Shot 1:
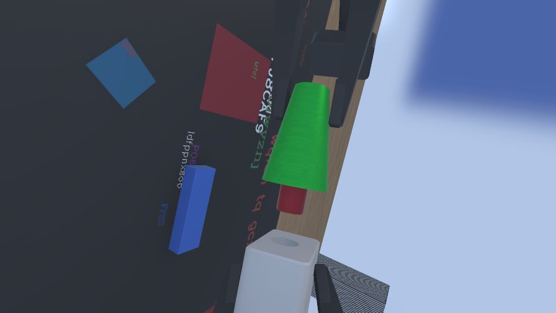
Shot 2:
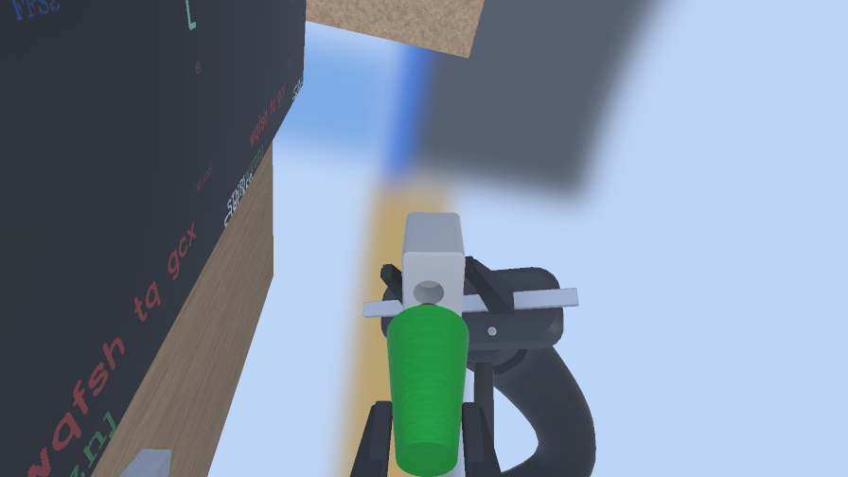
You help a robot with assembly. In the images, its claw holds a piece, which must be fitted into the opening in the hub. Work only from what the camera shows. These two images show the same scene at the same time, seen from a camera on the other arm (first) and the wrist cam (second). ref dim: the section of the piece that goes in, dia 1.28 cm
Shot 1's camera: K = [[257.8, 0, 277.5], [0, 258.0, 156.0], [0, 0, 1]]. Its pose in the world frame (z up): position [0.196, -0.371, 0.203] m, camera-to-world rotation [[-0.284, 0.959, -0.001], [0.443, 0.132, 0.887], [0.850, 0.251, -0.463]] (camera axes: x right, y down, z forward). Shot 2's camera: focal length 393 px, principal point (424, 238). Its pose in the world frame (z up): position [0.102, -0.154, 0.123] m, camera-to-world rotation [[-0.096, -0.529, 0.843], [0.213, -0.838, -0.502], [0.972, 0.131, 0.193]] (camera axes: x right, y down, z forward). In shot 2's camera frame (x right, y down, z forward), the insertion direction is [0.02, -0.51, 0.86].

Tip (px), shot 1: (289, 211)
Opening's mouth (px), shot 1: (284, 241)
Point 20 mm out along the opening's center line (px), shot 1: (292, 198)
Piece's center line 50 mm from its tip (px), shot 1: (308, 106)
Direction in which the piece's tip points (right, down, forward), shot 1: [-0.19, 0.98, -0.05]
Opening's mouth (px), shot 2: (428, 293)
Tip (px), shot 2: (428, 314)
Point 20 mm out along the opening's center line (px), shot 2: (428, 325)
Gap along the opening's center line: 14 mm
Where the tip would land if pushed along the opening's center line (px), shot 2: (428, 292)
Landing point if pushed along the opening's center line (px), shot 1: (284, 241)
